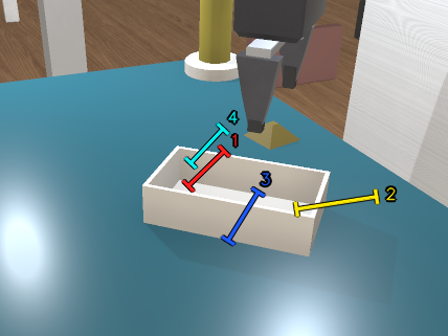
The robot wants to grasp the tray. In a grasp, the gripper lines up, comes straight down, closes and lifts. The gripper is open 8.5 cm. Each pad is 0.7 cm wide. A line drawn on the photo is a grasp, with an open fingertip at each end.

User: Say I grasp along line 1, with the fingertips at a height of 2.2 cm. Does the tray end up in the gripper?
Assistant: Yes
